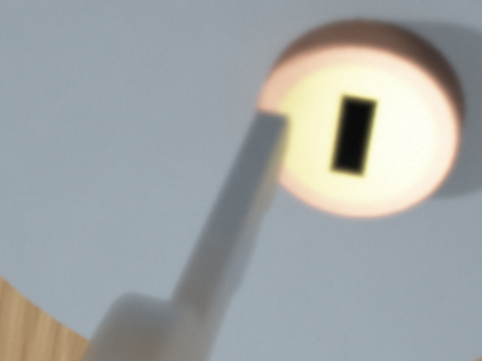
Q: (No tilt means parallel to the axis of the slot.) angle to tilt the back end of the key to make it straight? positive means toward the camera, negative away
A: -3°

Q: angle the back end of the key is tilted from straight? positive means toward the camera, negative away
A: +3°

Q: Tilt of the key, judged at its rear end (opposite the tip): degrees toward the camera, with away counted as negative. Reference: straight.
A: 3°

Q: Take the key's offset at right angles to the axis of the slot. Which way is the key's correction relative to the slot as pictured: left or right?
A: Right

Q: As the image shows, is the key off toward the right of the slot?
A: No

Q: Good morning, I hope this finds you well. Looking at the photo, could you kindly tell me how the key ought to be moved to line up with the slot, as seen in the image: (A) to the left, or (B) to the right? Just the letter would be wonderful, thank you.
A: B
